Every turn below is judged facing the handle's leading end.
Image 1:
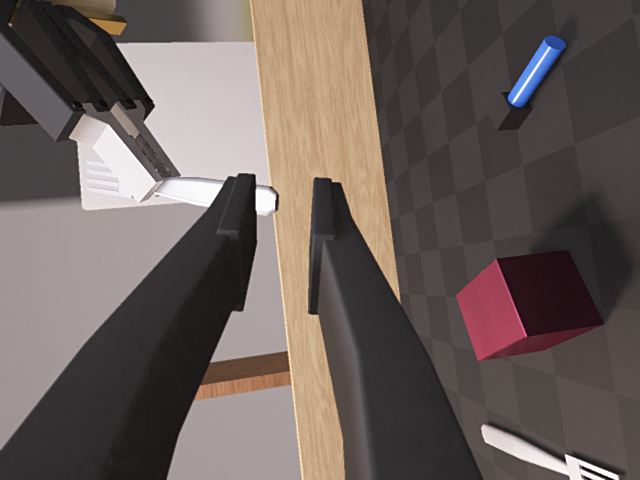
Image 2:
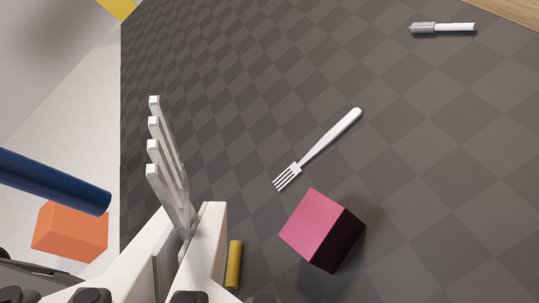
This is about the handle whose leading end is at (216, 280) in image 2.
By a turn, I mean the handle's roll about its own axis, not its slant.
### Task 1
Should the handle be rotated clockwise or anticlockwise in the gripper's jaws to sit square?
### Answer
Anticlockwise

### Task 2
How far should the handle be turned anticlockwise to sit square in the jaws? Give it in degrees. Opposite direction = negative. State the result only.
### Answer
11

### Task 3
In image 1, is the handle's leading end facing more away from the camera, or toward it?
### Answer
Toward
